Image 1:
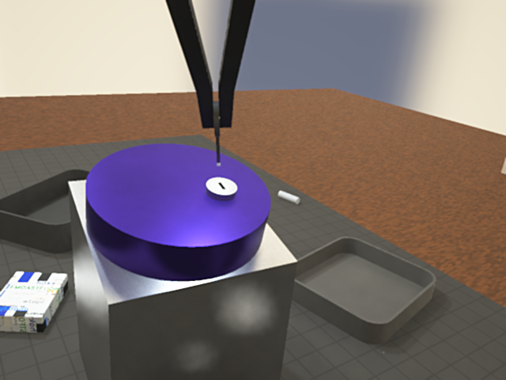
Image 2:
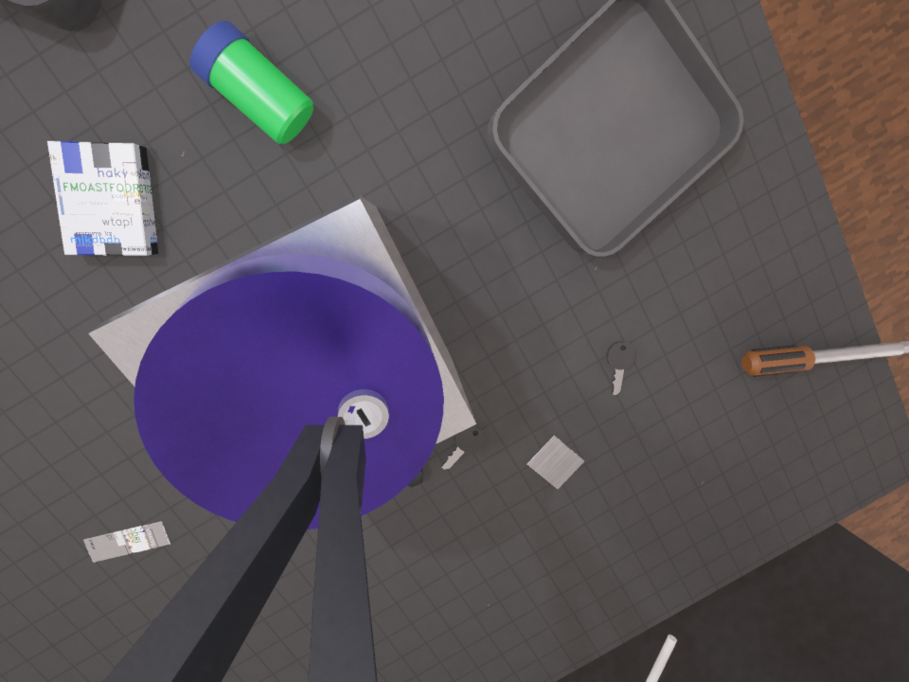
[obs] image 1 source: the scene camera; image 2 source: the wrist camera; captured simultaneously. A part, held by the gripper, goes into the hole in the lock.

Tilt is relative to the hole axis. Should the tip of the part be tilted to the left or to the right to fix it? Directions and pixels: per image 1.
The tip should be tilted to the left.
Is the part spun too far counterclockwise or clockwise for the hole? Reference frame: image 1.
Clockwise
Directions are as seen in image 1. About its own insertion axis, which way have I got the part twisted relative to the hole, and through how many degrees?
Clockwise, through 25 degrees.
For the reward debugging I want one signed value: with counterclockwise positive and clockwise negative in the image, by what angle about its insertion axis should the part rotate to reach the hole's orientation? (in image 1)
25°
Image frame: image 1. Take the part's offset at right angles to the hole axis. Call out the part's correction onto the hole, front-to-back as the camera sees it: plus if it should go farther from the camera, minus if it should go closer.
-8.6 mm
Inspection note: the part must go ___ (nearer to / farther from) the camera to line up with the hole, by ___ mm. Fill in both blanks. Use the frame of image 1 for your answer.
Nearer to, 8.6 mm
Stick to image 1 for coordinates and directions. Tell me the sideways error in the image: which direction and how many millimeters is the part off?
Left, 3.8 mm
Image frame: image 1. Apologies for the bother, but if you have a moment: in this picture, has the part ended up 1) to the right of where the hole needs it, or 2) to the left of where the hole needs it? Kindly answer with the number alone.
2
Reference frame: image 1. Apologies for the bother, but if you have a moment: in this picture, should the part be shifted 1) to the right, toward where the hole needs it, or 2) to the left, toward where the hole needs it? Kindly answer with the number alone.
1
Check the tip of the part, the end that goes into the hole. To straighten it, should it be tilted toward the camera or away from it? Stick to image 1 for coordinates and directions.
Away from it
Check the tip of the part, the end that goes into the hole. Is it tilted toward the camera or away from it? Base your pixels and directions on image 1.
Toward the camera
